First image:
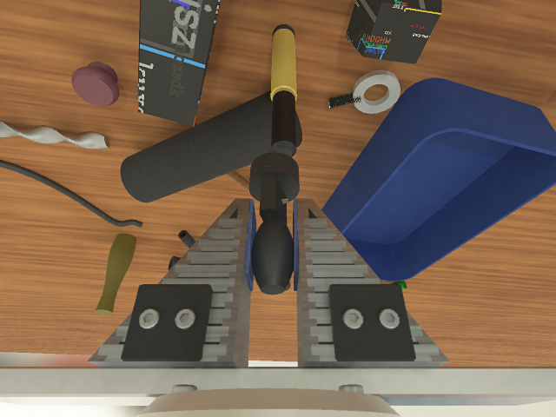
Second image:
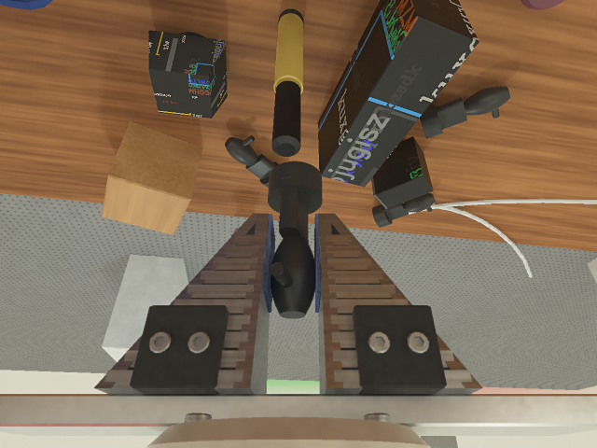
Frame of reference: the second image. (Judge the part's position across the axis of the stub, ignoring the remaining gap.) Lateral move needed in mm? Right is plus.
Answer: -3.6 mm
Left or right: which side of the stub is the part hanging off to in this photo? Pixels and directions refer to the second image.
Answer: right
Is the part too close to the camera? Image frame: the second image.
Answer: No.
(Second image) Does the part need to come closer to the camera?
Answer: Yes.
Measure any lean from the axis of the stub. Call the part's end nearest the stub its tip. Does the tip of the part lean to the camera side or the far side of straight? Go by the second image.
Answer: It leans to the camera side, by 3°.
